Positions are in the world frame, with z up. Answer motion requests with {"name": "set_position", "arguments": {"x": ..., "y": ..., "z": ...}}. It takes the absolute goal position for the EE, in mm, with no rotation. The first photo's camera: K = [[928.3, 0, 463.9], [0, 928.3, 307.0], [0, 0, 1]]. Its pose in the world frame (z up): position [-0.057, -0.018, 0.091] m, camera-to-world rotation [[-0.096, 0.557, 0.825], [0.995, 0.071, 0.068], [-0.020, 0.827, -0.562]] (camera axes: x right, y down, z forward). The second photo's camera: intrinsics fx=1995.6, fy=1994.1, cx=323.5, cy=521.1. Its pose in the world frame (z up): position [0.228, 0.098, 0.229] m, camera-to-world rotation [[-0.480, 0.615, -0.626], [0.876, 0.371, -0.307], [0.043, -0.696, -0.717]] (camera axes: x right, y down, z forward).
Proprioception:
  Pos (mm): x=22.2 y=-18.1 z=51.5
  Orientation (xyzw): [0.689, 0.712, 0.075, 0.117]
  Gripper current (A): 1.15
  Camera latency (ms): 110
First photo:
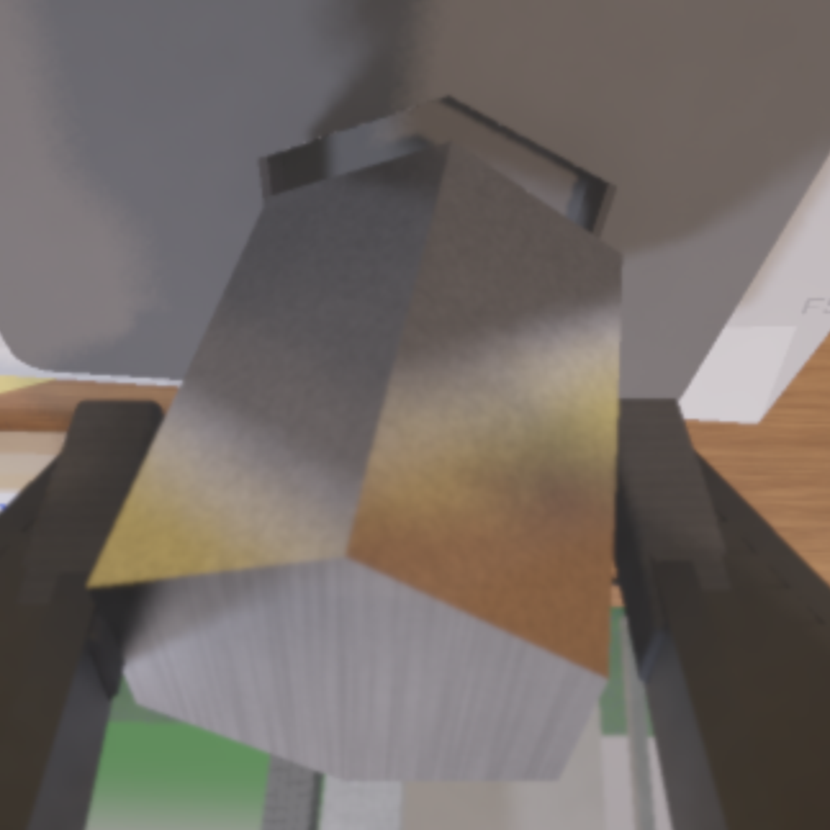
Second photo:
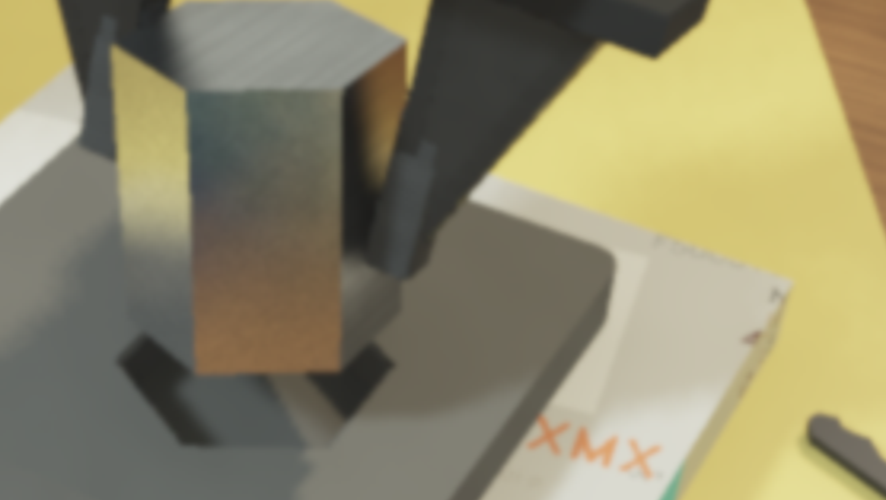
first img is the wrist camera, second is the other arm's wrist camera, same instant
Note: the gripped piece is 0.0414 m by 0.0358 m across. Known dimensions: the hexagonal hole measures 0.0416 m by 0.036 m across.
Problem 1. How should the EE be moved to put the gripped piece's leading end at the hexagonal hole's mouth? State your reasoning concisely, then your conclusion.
Now at x=22.2 y=-18.1 z=51.5
Move by x=1.2 y=-0.7 z=-9.2
x: 22.2 + 1.2 = 23.4
y: -18.1 - 0.7 = -18.8
z: 51.5 - 9.2 = 42.3
=> {"name": "set_position", "arguments": {"x": 23.4, "y": -18.8, "z": 42.3}}
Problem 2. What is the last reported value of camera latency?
110 ms
